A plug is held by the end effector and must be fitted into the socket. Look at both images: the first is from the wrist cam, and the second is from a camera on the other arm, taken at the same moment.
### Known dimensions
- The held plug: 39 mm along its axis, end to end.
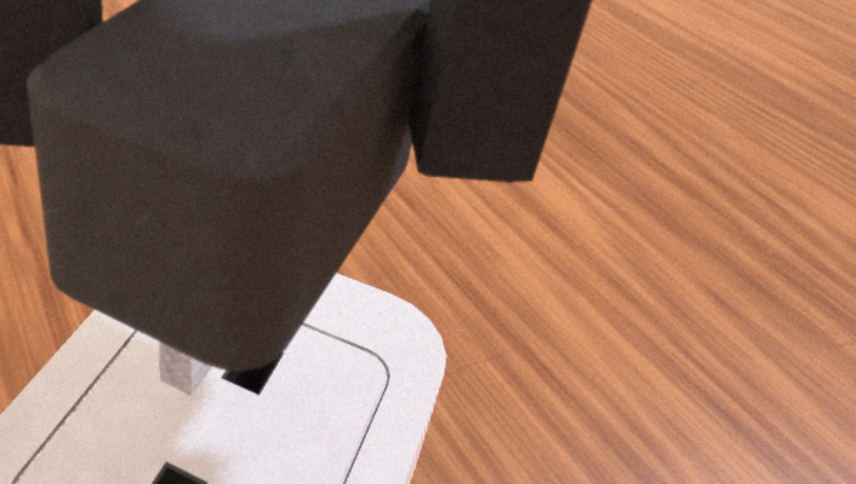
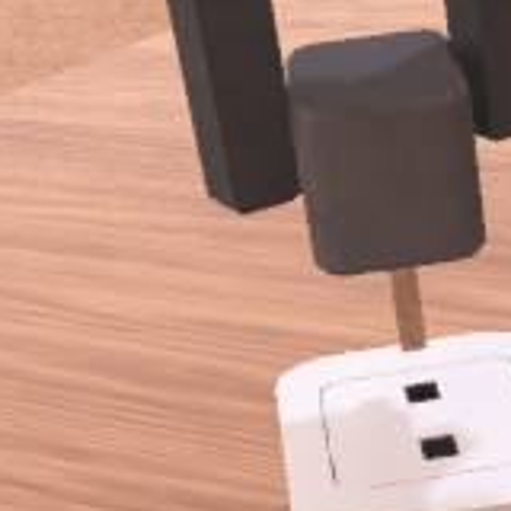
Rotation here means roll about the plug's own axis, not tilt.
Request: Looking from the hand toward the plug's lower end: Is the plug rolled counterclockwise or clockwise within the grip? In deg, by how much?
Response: Clockwise, 26.0 degrees
